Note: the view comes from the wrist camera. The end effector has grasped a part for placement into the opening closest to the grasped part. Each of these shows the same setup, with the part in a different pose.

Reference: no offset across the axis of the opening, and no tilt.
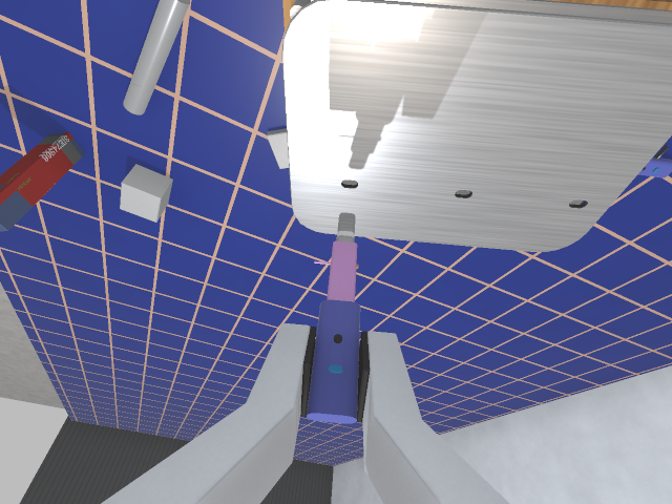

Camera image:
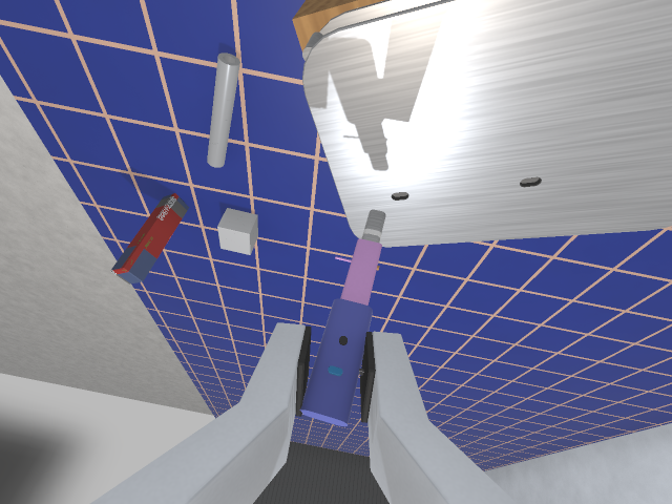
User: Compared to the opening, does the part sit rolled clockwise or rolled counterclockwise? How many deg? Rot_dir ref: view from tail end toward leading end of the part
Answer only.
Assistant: 18 degrees clockwise
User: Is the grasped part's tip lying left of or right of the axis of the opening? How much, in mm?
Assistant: 8.6 mm left
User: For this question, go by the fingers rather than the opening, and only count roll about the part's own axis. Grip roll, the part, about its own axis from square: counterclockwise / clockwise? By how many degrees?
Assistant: 0 degrees
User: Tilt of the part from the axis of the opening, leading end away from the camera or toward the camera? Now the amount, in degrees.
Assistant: 2 degrees toward
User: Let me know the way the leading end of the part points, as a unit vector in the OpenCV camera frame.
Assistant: [0.26, -0.77, 0.59]
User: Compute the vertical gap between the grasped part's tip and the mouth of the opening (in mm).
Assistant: 17.8

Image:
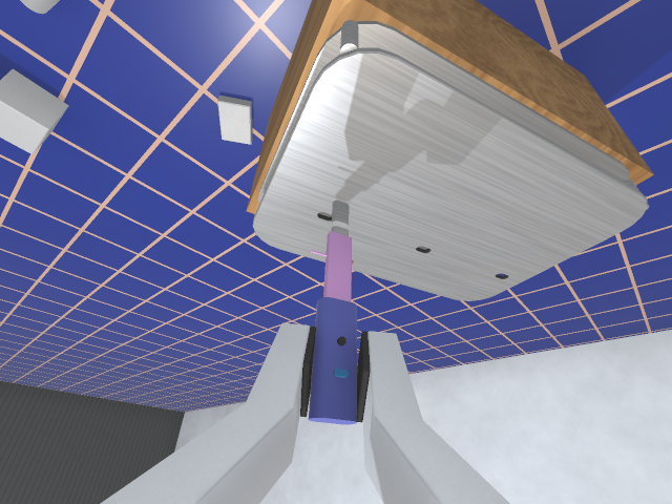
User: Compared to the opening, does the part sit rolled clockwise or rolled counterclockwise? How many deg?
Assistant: 1 degree counterclockwise
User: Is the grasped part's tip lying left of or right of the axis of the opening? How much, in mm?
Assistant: 5.7 mm right
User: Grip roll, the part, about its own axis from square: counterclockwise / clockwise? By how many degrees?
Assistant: 22 degrees clockwise
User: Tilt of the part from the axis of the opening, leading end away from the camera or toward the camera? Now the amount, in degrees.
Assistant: 0 degrees
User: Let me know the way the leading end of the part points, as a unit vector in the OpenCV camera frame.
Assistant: [0.04, -0.82, 0.57]
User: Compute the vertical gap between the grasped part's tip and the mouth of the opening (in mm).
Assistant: 2.8

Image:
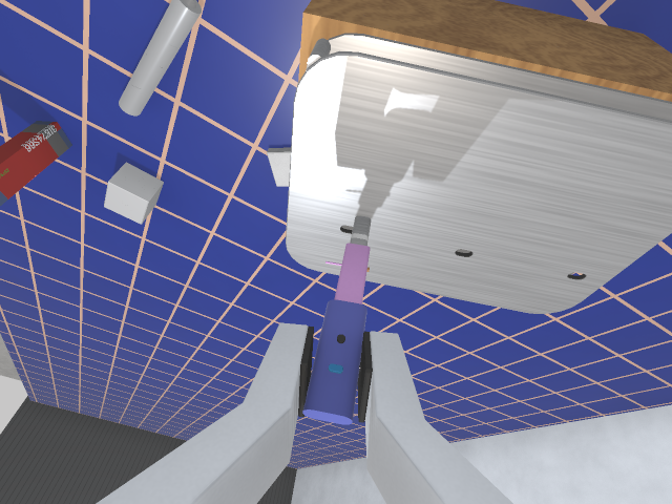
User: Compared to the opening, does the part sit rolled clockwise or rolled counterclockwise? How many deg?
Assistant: 6 degrees counterclockwise
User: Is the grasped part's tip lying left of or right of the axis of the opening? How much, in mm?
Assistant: 5.3 mm right
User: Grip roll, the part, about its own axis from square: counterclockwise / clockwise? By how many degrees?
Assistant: 0 degrees
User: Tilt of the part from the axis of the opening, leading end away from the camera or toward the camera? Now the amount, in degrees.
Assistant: 1 degree away
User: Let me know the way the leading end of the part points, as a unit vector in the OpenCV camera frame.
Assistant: [0.17, -0.73, 0.66]
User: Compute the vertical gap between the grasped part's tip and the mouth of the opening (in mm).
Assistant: 0.9
